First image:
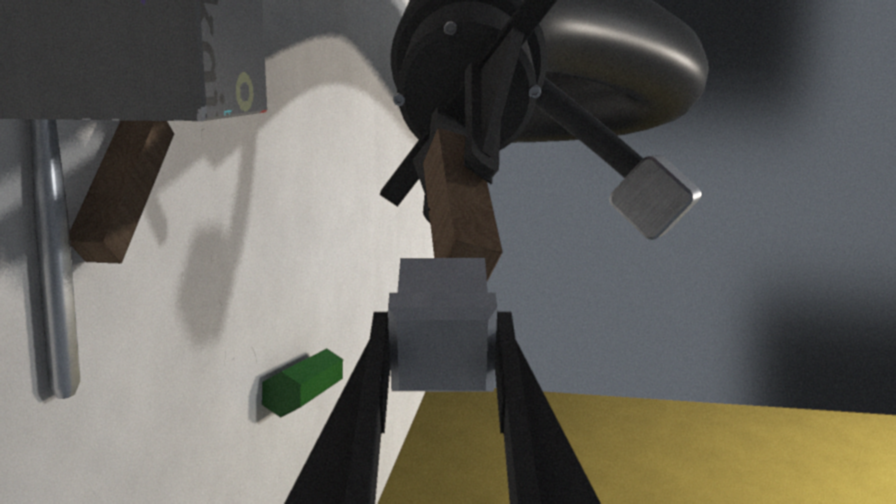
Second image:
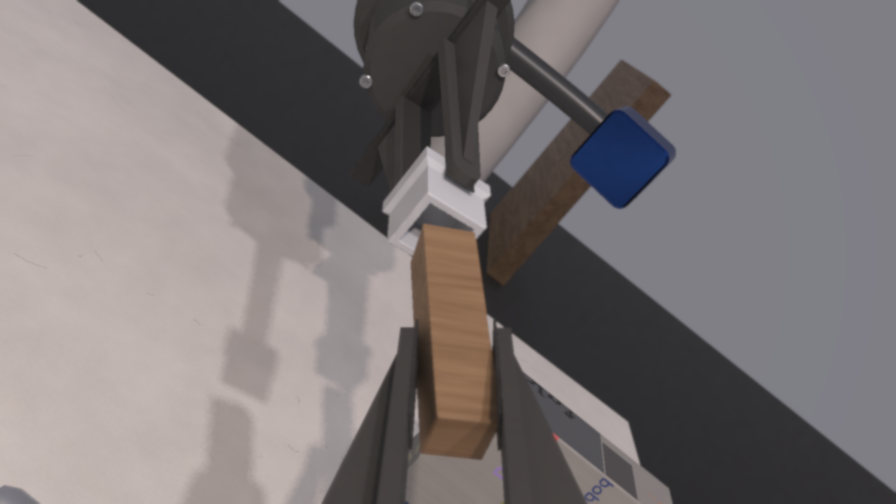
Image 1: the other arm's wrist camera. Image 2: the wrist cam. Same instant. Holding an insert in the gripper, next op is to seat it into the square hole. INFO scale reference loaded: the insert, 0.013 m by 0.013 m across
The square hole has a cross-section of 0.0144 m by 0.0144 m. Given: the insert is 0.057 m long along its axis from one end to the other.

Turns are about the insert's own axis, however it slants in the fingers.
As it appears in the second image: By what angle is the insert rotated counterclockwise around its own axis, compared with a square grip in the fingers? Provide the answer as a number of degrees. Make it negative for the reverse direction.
-16

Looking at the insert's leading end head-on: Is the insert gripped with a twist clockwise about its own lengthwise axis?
no

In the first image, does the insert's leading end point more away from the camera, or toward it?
toward

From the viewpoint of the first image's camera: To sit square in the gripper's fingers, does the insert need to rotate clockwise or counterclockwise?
clockwise
